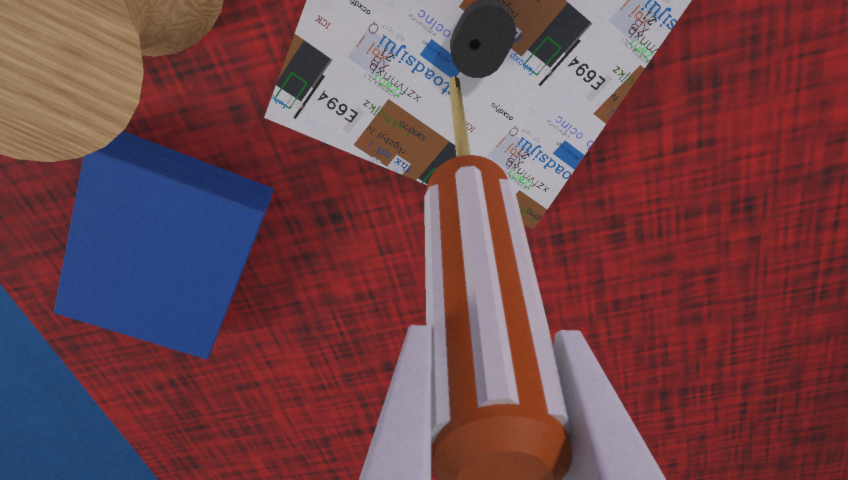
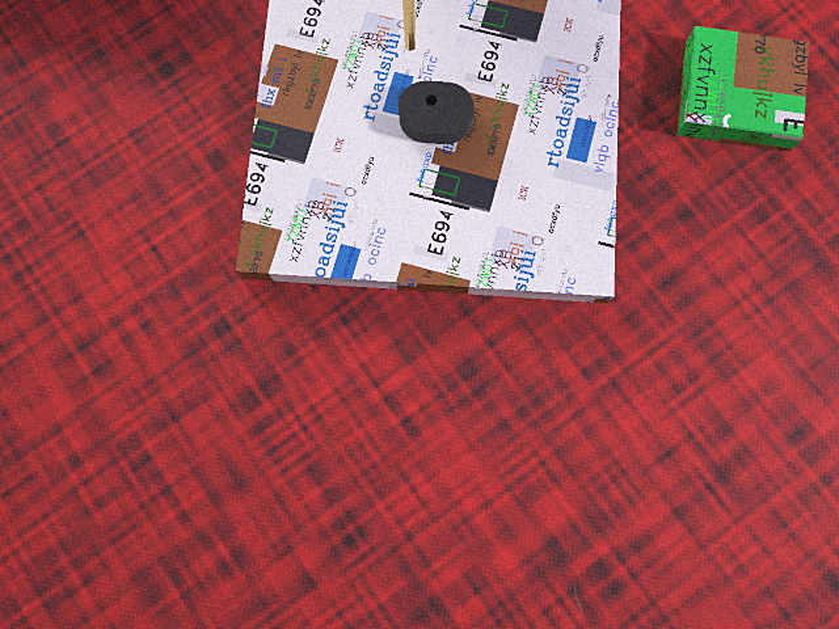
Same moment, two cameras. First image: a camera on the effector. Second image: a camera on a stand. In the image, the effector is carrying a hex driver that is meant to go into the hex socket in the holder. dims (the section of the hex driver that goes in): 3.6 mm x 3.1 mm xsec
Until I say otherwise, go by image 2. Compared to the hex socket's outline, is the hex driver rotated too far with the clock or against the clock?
against

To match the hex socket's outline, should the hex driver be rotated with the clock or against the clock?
with

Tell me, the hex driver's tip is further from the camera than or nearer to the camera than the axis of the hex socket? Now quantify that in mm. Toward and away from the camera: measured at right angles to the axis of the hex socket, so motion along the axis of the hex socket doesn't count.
6.2 mm further

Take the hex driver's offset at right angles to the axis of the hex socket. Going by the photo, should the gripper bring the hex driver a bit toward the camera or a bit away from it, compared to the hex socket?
A bit toward the camera, 6.2 mm.

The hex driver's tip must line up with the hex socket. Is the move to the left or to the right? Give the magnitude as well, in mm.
6.3 mm right

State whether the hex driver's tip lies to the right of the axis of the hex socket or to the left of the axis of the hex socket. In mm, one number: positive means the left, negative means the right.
6.3
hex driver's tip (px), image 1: [454, 80]
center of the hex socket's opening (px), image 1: [474, 44]
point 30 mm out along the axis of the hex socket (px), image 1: [481, 76]
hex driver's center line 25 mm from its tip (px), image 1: [458, 113]
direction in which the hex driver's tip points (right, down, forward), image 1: [-0.01, -0.57, 0.82]
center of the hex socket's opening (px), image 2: [431, 100]
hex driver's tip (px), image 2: [410, 46]
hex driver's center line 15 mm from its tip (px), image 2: [409, 19]
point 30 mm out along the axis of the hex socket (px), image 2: [431, 53]
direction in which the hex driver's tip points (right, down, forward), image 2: [0.01, 0.22, 0.98]
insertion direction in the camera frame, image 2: [0.01, 0.22, 0.98]
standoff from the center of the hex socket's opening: 23.7 mm
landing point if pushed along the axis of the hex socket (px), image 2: [412, 83]
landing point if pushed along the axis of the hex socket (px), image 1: [450, 55]
